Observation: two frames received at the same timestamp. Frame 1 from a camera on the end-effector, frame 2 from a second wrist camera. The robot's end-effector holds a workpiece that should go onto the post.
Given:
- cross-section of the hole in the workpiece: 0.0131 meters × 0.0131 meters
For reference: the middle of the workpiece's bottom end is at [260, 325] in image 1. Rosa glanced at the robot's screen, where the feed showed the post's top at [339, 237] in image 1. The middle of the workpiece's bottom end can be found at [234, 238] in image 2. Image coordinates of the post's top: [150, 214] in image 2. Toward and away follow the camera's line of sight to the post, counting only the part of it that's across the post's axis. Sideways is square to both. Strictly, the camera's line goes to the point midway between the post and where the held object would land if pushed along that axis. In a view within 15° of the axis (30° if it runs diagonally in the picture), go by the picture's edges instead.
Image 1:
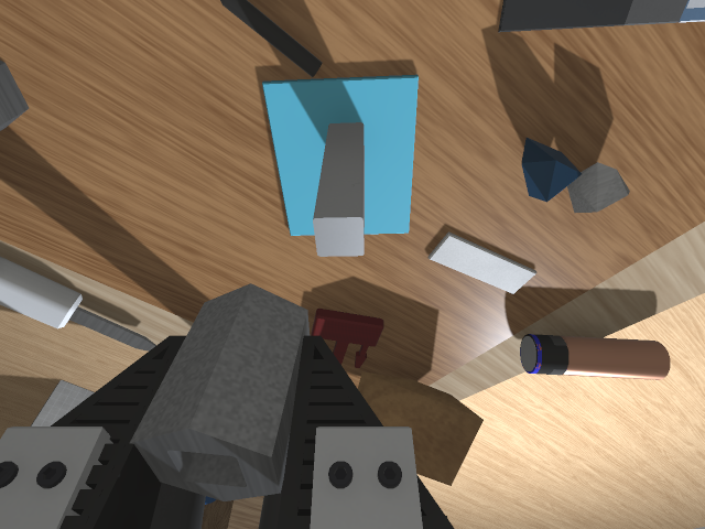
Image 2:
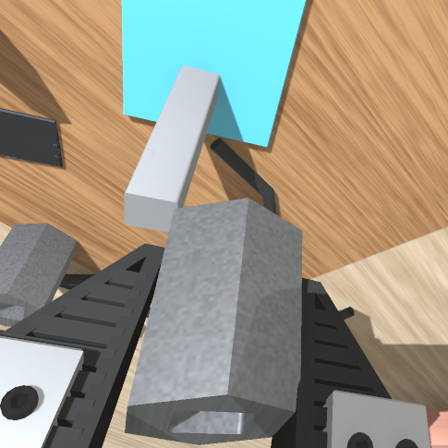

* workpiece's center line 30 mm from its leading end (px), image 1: [220, 435]
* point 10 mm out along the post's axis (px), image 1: [337, 263]
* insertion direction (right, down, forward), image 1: [0.03, -0.67, 0.74]
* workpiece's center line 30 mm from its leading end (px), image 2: [216, 380]
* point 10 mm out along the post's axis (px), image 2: [138, 245]
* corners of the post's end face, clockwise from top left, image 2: [123, 192], [178, 202], [175, 233], [124, 224]
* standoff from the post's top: 16 mm
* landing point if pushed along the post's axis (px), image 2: [244, 187]
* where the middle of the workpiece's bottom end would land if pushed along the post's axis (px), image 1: [270, 284]
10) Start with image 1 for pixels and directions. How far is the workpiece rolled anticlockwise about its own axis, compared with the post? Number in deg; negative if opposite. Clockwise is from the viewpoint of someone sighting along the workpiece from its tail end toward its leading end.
-3
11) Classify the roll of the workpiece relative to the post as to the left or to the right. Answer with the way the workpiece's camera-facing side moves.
right
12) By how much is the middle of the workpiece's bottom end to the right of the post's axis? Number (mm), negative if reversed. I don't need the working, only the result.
-16
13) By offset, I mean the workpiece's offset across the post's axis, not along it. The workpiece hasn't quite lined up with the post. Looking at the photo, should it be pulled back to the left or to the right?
It should be pulled back to the right.
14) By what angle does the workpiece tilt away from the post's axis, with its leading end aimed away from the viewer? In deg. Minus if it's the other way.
2
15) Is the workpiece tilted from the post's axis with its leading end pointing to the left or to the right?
right
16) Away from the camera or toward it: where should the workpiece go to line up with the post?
Toward it
